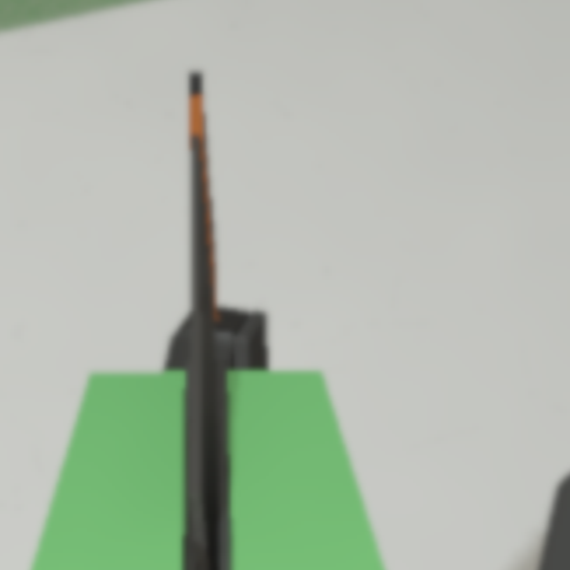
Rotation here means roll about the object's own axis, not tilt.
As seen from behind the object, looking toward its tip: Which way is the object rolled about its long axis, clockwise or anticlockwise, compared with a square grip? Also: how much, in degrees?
4° anticlockwise
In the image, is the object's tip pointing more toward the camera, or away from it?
away
